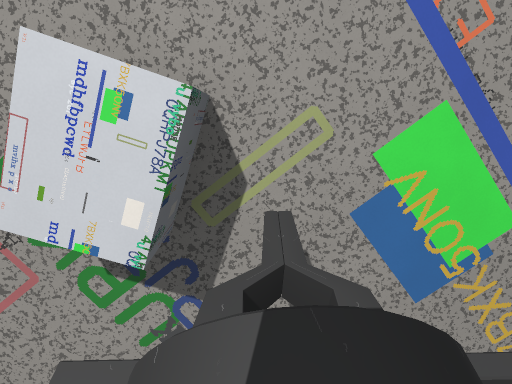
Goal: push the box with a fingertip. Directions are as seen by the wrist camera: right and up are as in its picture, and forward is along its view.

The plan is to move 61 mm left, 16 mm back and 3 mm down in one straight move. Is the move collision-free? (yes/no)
no
